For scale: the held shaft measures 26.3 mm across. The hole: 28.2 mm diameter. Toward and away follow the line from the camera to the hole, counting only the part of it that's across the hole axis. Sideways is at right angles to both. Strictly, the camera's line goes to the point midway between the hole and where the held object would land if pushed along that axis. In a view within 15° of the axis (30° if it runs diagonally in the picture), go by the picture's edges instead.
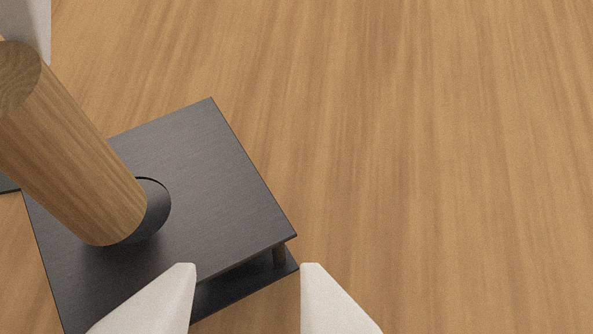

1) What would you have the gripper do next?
Swing the held shaft's tail end 8° right, pivoting on its tip. Move the held shaft 6.7 mm right and 3.2 mm away from the camera. Then push it straight in.

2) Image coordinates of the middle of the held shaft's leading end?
(109, 209)

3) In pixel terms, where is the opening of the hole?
(131, 208)

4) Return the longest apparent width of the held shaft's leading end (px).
81

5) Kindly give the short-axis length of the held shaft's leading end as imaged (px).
62

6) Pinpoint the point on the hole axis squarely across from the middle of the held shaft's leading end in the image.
(124, 193)
